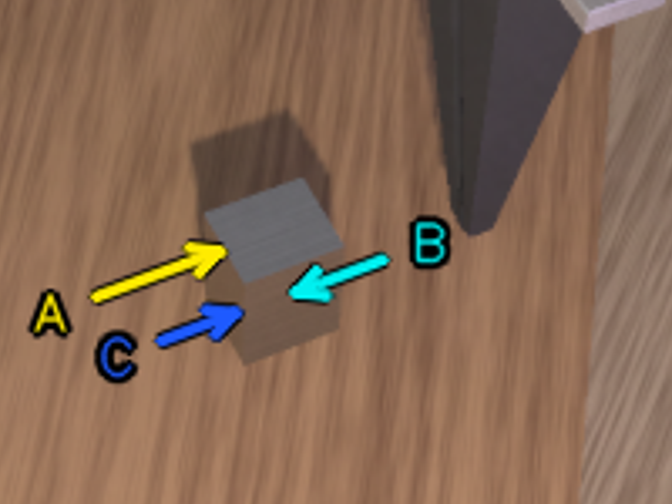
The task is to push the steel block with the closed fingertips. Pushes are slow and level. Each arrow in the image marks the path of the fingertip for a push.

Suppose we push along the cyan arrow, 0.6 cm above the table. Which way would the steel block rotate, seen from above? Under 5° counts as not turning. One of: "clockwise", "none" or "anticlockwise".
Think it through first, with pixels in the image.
The push goes from [383, 259] to [296, 292].
In the image, it goes mostly left.
The center of mass is at [272, 272]. Projected to the push's height, it's at [272, 299].
The push's line passes through the center of mass.
Pushing left, through the center of mass, slides it with almost no turn.
Answer: none
